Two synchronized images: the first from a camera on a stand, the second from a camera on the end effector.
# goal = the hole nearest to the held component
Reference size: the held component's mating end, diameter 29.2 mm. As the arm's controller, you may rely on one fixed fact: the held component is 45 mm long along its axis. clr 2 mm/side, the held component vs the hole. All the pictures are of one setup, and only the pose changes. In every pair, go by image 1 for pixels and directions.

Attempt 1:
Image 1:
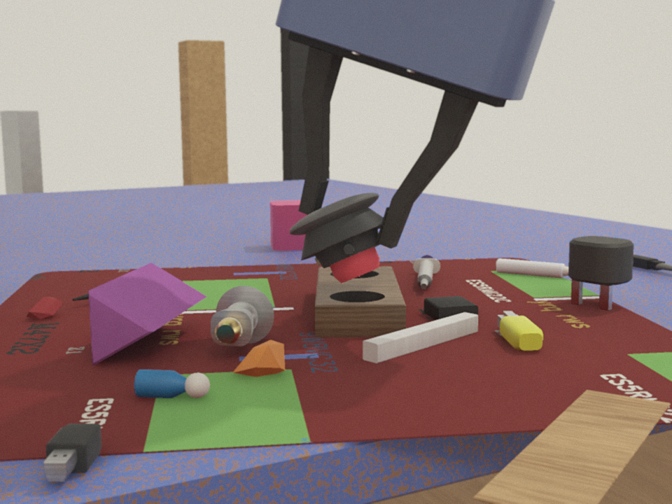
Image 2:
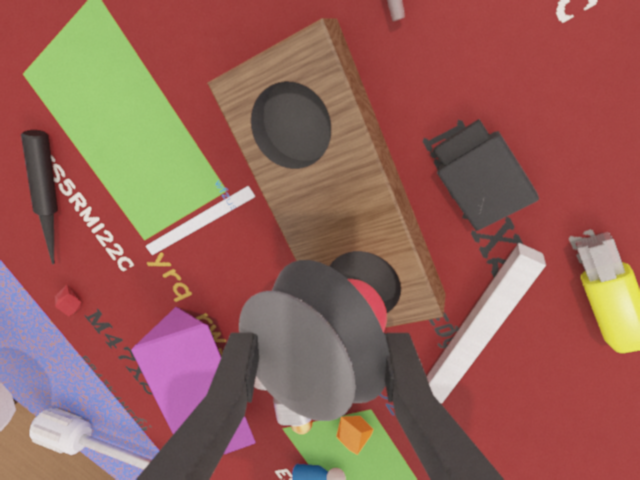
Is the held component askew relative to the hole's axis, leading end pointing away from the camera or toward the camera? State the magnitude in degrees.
11.2° toward
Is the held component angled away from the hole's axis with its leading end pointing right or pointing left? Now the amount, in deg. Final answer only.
22.8° right
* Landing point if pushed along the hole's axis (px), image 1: (360, 297)

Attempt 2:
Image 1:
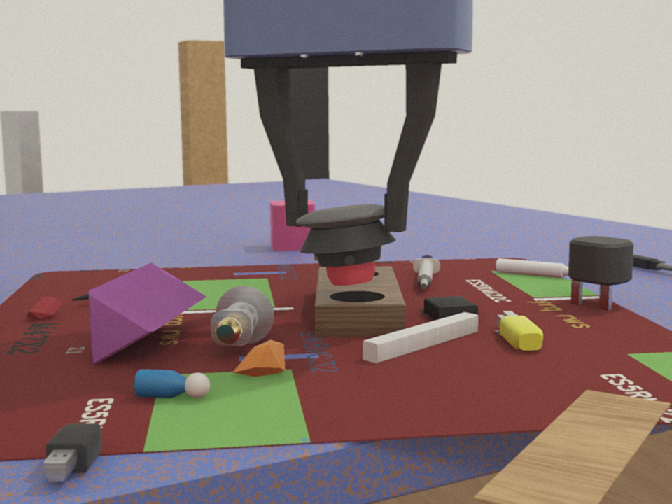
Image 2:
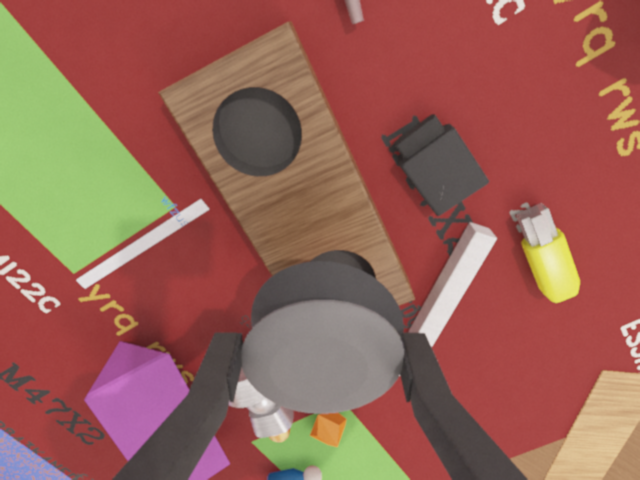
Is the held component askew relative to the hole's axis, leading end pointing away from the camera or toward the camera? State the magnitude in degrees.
2.5° toward
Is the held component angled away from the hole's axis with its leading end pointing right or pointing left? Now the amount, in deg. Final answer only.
6.6° right
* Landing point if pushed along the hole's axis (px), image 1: (352, 295)

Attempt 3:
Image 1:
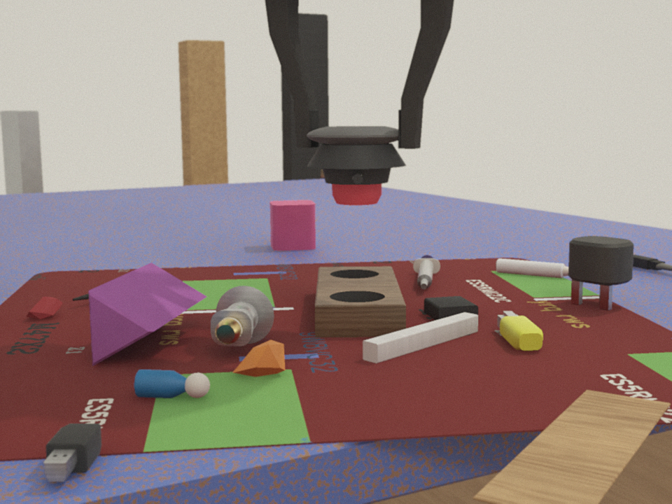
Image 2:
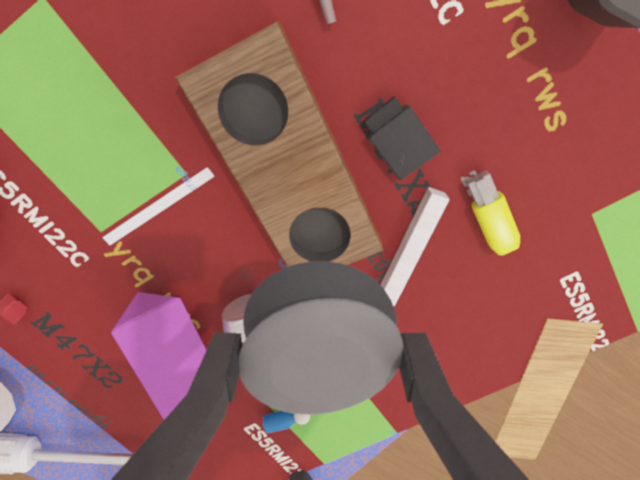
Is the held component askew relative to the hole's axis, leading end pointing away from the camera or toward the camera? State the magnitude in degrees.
0.0°
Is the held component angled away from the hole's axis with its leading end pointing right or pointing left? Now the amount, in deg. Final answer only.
0.0°
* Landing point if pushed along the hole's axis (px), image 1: (357, 296)
